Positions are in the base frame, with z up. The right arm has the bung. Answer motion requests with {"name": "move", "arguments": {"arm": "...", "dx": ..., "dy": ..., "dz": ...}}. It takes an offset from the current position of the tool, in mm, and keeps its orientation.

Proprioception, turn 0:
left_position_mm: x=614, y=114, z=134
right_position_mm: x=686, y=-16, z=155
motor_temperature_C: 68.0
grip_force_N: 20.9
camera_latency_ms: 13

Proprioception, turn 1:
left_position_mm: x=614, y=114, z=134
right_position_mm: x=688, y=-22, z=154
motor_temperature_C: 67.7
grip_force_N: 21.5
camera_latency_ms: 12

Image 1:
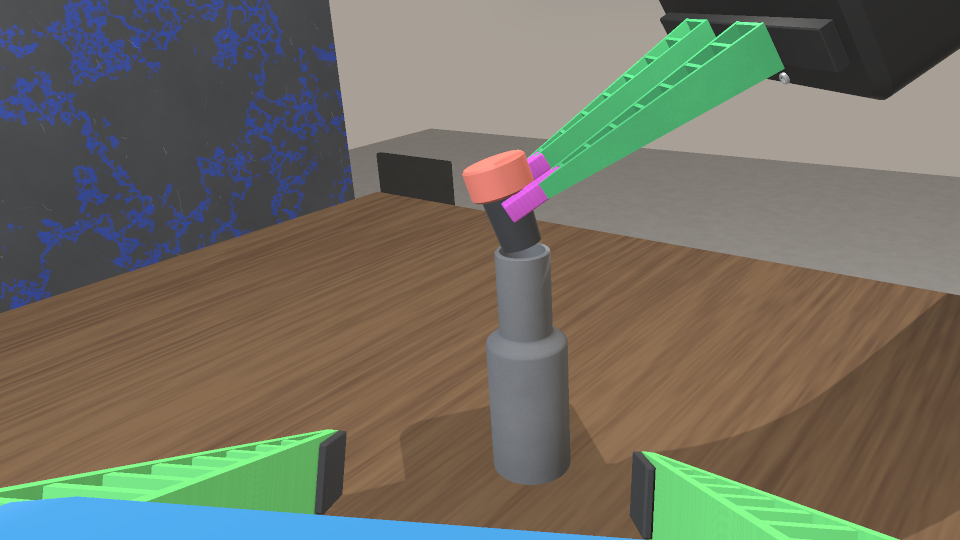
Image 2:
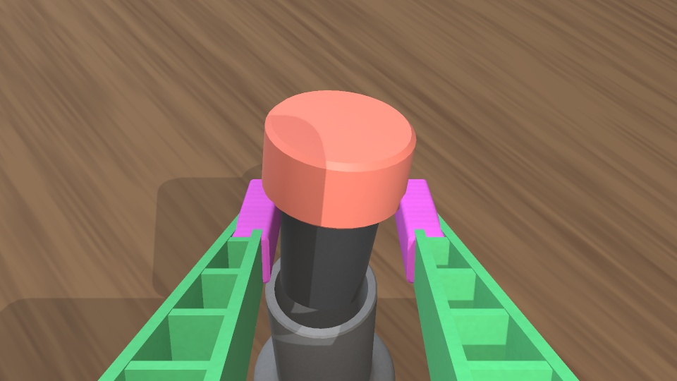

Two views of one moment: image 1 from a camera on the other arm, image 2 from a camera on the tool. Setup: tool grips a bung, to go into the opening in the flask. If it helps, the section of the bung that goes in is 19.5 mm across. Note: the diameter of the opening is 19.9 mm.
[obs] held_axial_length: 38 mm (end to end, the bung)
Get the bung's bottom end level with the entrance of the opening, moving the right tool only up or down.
{"name": "move", "arguments": {"arm": "right", "dx": 0, "dy": 0, "dz": -3}}
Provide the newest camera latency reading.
12 ms
